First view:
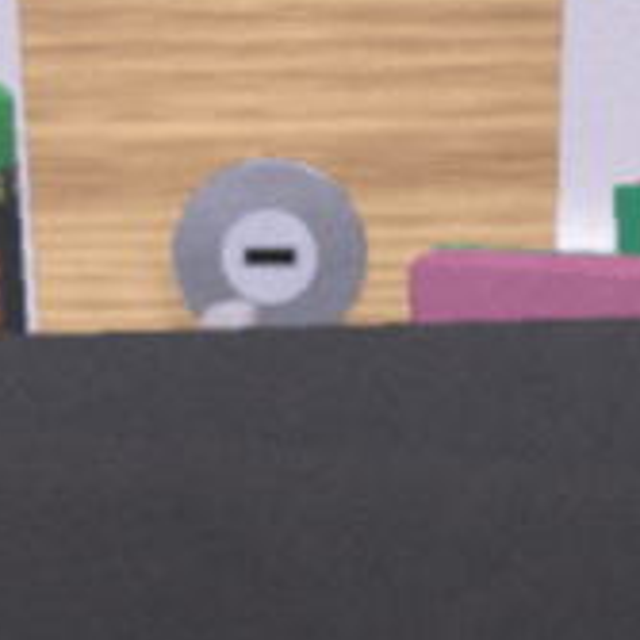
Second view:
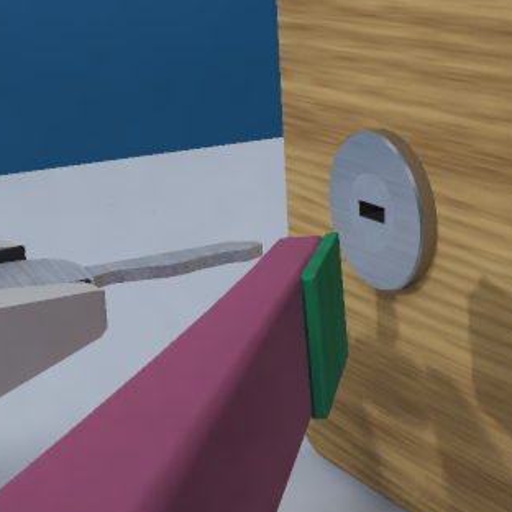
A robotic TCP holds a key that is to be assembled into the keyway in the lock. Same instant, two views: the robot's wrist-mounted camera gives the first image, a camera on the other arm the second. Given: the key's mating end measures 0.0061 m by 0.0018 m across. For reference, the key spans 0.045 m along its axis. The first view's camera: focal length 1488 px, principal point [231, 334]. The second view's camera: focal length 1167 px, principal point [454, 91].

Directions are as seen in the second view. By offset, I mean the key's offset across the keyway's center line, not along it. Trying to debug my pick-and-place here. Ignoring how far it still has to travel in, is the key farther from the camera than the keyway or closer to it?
Farther
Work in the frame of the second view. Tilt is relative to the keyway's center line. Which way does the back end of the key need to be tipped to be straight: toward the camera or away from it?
The back end needs to be tipped toward the camera.
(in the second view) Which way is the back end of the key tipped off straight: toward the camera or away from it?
The back end is tipped away from the camera.
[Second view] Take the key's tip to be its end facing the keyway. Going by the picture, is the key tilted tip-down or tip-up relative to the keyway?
tip-down
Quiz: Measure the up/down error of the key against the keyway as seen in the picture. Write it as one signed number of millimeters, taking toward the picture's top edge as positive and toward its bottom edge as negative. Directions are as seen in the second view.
-1.7 mm
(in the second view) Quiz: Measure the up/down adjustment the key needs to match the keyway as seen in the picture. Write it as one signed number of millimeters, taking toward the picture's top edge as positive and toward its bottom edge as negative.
+1.7 mm
